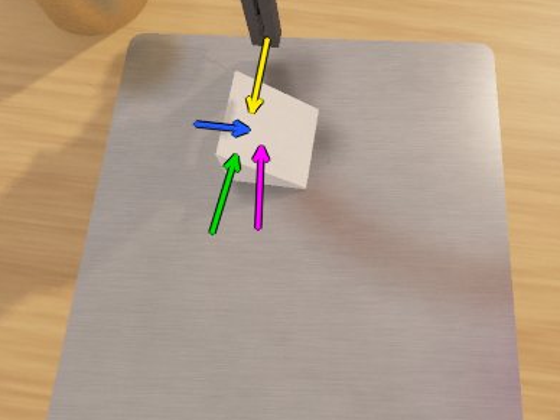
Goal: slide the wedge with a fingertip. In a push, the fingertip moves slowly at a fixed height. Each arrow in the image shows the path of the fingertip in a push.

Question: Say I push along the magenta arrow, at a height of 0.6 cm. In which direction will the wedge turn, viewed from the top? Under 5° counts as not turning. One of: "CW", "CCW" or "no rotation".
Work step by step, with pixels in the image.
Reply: The push goes from (258, 227) to (261, 148).
In the image, it goes mostly up.
The center of mass is at (261, 134). Projected to the push's height, it's at (262, 139).
The push's line passes through the center of mass.
Pushing up, through the center of mass, slides it with almost no turn.
Answer: no rotation
